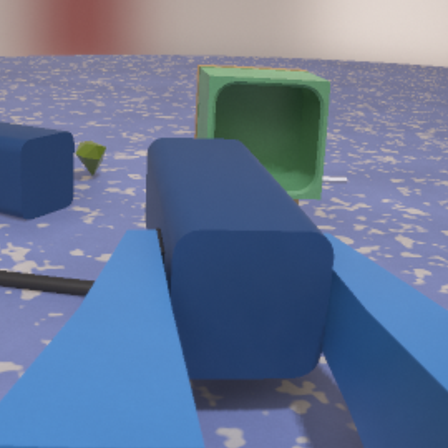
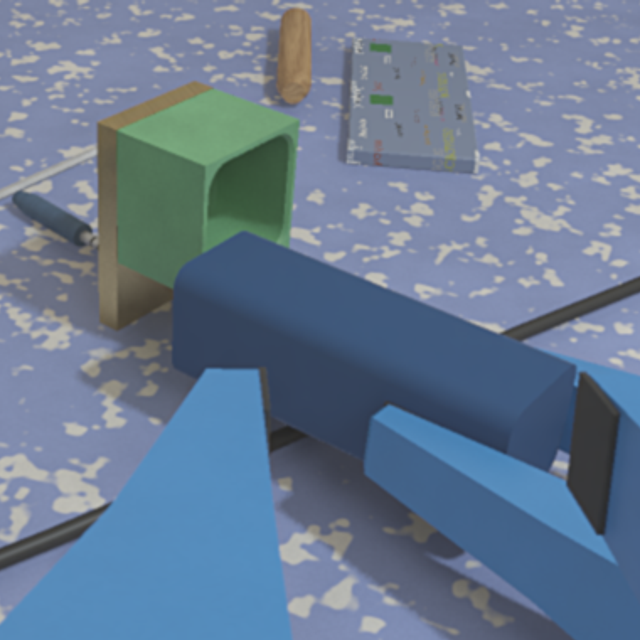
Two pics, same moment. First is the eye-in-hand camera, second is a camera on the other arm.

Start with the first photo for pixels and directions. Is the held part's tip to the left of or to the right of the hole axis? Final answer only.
Left

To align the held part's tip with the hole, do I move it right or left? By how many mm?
Right, 22.8 mm

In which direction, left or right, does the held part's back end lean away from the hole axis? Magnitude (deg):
Right, 1°

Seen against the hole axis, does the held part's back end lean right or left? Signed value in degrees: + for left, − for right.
-1

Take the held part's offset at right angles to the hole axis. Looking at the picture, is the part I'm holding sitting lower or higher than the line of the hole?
lower

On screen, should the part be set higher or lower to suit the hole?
higher
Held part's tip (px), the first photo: [196, 187]
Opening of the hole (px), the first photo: [267, 139]
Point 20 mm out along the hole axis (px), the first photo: [280, 152]
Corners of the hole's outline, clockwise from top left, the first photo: [216, 83], [322, 88], [314, 192], [211, 189]
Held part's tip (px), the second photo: [212, 300]
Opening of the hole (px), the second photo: [250, 210]
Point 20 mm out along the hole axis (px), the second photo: [312, 235]
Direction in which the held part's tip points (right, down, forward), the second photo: [-0.78, -0.39, 0.49]
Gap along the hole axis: 6.4 mm
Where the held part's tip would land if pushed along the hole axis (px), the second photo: [192, 291]
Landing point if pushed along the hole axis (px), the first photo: [194, 182]

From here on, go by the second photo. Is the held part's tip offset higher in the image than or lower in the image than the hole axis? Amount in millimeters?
Lower, 25.2 mm

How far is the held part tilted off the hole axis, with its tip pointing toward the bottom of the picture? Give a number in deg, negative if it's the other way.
1
